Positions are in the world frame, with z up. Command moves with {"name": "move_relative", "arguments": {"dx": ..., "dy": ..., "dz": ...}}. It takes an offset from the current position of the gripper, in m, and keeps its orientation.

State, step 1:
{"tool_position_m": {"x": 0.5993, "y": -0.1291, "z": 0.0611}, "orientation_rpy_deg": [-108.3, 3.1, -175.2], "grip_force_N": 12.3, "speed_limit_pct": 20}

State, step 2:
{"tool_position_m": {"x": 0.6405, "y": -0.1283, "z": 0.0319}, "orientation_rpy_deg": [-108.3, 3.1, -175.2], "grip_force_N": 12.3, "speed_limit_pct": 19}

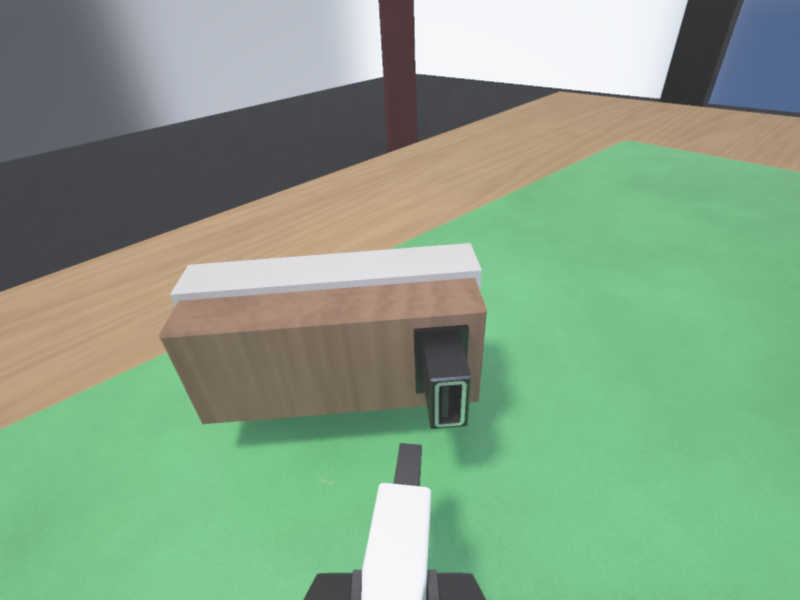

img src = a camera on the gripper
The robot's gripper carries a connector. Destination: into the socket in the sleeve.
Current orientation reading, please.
[-108.3, 3.1, -175.2]

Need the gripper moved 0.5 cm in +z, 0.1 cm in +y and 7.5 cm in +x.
{"name": "move_relative", "arguments": {"dx": 0.0750, "dy": 0.0010, "dz": 0.0050}}

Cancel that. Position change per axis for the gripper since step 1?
{"x": 0.0412, "y": 0.0008, "z": -0.0292}
